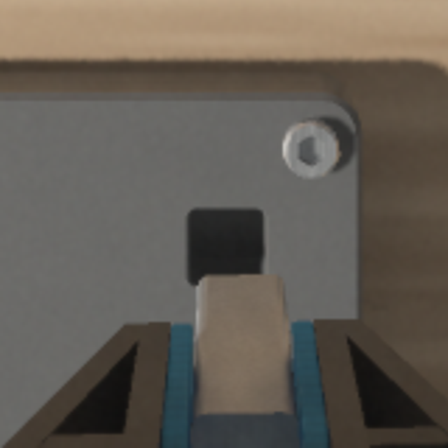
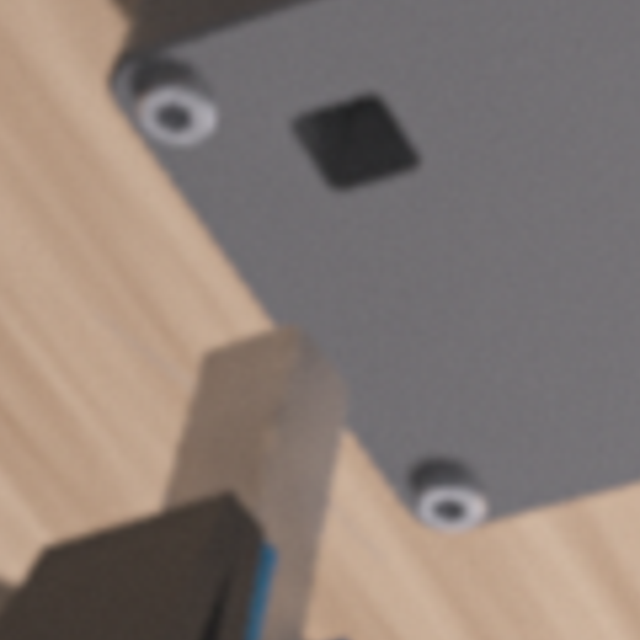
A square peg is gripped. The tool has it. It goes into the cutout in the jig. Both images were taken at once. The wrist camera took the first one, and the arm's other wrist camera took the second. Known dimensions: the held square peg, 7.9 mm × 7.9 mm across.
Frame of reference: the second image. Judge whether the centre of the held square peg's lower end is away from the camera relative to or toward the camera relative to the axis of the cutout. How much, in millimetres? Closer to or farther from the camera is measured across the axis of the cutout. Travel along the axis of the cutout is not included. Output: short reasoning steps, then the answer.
The second image: tip at (276, 375), cutout at (354, 143)
The first image: tip at (242, 318), cutout at (226, 247)
Let g be the gap along the axis, d the offset away from the second image's camera, and s the offset to the right in the second image
s ≈ -1.7 mm
In the second image it looks 15.6 mm out along the axis: 0.7 g + 0.72 d + 0.01 s = 15.6
In the first image it looks 6.1 mm out along the axis: 0.31 g - 0.58 d + 0.75 s = 6.1
Solving: g = 22.8 mm, d = -0.5 mm
Answer: toward, 0.5 mm

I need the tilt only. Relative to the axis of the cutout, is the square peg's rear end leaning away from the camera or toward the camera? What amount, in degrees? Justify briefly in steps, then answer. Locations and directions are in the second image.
If it were straight, the square peg would be seen about 50° from end-on
It's seen about 50° from end-on
Its rear end leans 50 - 50 = 0°
Answer: 0 degrees

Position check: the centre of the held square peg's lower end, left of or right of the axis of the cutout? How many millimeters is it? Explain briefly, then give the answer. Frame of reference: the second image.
Tip at (276, 375), cutout at (354, 143)
Gap along the axis ≈ 22.9 mm
Pushed straight in, it lands at (333, 135)
Its miss has a component of 22.5 px left
Scale that way ≈ 12.94 px/mm
Offset = 22.5 / 12.94 = 1.7 mm
Answer: left, 1.7 mm
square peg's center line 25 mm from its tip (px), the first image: (245, 442)
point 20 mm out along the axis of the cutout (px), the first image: (226, 319)
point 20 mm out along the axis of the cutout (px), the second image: (308, 351)
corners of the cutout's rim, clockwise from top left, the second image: (283, 121), (376, 90), (424, 165), (332, 194)
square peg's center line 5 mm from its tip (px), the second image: (261, 438)
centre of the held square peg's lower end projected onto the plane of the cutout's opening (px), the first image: (240, 236)

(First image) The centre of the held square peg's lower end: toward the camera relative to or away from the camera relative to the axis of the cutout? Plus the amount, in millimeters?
toward, 1.1 mm

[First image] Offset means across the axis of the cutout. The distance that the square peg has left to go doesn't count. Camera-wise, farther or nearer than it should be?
Nearer

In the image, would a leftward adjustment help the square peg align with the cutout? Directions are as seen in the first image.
Yes
